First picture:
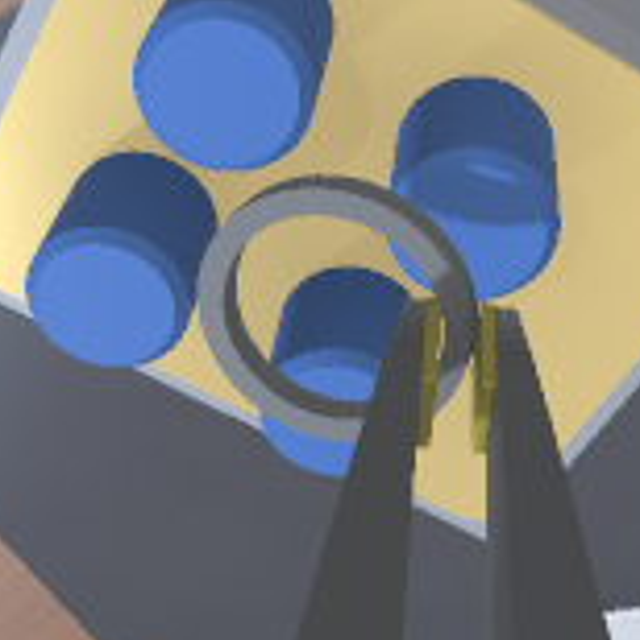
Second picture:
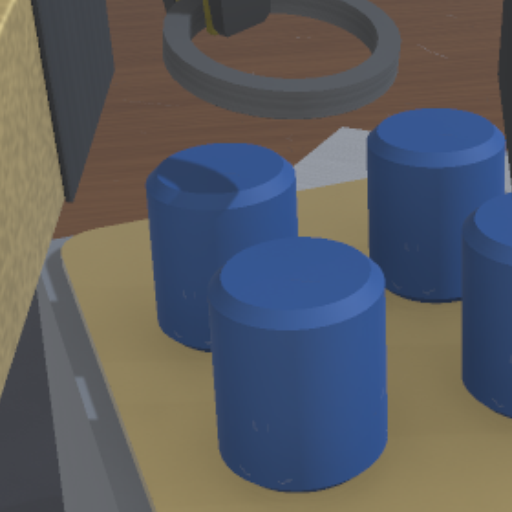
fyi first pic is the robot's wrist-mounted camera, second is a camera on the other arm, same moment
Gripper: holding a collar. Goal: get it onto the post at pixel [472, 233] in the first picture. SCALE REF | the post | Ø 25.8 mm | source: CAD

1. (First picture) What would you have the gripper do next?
Swing the collar's tail end 12° right and 3° farther from the camera, pivoting on its leading end. Shift the collar 16.9 mm right. Then push it straight on.
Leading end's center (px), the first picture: (342, 304)
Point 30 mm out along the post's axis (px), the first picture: (468, 344)
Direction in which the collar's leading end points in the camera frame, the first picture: [0.26, -0.50, 0.83]
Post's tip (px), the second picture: (220, 167)
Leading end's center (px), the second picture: (281, 57)
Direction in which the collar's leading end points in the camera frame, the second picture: [-0.12, 0.86, 0.50]
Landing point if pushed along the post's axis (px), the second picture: (288, 193)
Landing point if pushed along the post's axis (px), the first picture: (357, 220)
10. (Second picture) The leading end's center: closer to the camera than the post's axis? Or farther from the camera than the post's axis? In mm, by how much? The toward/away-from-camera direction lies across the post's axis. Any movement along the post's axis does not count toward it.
12.8 mm closer
